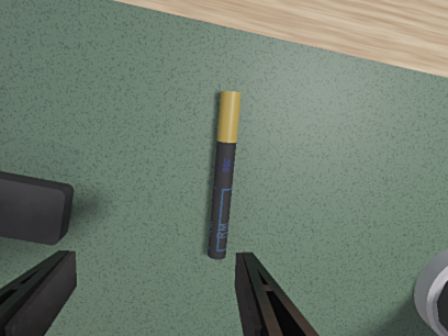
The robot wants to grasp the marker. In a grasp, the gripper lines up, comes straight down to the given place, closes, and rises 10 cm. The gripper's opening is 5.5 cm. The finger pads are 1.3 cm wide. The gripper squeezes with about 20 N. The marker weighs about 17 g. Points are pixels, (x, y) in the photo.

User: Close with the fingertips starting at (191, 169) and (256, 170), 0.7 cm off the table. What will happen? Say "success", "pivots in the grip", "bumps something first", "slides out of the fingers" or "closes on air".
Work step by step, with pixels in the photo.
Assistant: Way in: clear.
The fingers overlap it by 0.9 cm from their tips.
Width at the pads: 1.6 cm
Once gripped, the pads press on it head-on.
Weight: about 17 g
Center of mass: (223, 176), 0.5 cm horizontally from the middle of where it's gripped
The pads can hold that.
Answer: success
